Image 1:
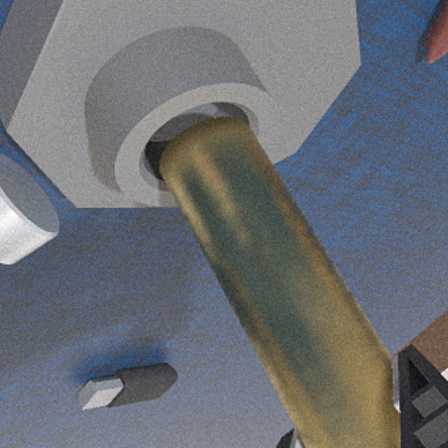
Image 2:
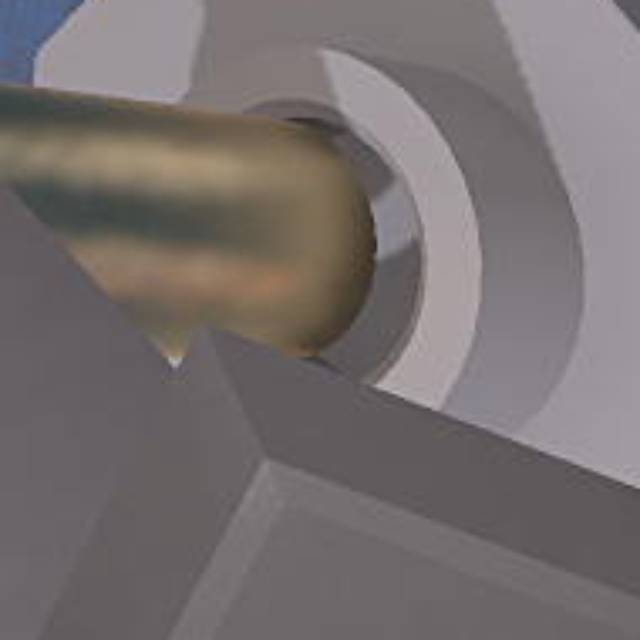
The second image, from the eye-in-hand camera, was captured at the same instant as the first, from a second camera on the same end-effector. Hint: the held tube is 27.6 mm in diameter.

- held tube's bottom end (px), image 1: [207, 152]
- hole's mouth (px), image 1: [201, 149]
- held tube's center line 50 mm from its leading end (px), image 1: [290, 298]
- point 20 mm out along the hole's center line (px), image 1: [233, 203]
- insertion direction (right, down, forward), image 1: [-0.51, -0.77, 0.38]
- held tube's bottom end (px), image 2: [272, 237]
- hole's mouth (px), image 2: [291, 250]
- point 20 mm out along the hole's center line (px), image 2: [182, 243]
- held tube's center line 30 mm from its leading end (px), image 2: [105, 225]
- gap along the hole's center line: 0 mm
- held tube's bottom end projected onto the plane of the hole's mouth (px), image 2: [274, 237]
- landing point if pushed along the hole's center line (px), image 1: [207, 152]
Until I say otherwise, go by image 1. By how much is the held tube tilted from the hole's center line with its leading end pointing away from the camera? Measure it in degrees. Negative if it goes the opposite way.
0
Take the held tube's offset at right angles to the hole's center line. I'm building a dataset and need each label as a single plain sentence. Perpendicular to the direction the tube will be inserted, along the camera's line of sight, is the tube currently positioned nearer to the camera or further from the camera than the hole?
It is positioned further from the camera.
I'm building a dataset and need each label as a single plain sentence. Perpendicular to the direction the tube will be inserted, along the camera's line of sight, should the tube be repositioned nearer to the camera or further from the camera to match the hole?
It should be repositioned nearer to the camera.
